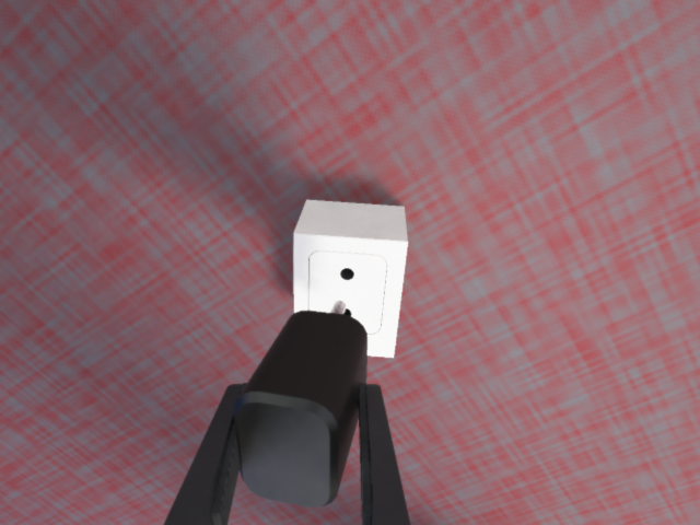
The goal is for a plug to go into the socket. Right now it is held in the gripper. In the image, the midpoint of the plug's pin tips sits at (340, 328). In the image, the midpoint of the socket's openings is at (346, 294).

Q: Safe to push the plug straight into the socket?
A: Not yet. Swing the plug's tail end 9° right and 3° away from the camera, pivoting on its leading end. Twist it 3° clockwise, as seen from its tail end. Shift the plug 0.5 mm right and 3.1 mm away from the camera. Then push it straight in.
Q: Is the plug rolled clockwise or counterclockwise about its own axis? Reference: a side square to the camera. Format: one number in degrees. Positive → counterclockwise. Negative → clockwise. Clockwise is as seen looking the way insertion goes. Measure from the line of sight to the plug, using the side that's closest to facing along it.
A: 20
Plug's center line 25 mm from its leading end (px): (321, 371)
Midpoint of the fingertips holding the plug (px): (305, 393)
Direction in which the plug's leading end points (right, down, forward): [0.22, -0.41, 0.89]
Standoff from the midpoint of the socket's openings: 27.5 mm
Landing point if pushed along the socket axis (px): (345, 287)
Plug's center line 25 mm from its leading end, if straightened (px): (333, 377)
